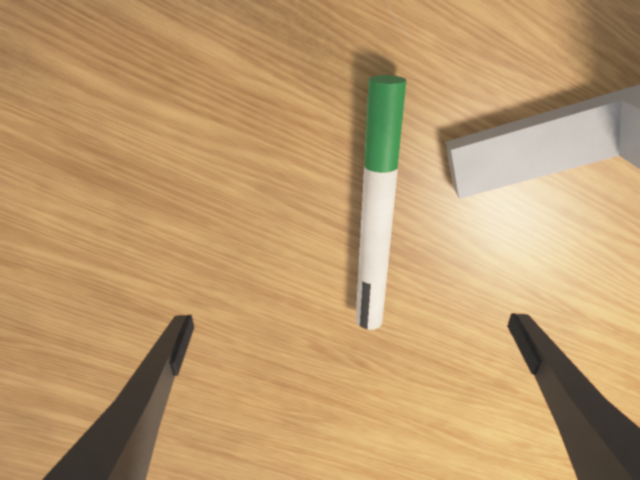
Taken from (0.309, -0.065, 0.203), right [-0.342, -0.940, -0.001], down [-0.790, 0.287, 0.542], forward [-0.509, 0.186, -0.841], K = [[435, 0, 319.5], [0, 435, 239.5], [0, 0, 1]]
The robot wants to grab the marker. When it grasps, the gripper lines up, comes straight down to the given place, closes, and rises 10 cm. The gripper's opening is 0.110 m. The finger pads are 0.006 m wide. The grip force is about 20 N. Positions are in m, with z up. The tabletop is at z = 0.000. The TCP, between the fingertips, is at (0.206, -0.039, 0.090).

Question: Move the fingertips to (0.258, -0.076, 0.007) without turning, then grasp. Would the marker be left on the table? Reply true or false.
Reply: false

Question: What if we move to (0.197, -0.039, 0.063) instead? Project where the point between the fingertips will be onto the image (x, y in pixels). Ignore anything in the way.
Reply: (353, 289)

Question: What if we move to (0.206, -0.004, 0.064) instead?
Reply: (265, 296)

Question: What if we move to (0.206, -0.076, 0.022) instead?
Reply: (417, 197)

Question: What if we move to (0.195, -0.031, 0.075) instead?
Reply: (338, 317)

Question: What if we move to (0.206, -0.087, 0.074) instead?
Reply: (473, 255)

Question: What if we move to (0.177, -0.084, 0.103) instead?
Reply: (506, 372)

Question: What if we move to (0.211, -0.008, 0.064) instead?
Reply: (271, 285)

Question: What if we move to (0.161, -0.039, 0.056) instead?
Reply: (375, 336)
